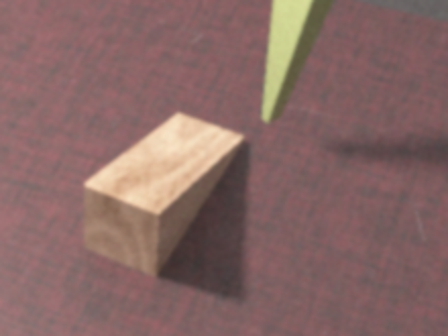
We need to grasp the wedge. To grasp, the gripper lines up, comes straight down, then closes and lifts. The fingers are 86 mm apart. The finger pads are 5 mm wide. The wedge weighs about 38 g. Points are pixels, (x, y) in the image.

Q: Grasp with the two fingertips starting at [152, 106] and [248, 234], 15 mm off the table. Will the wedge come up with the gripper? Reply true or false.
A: false
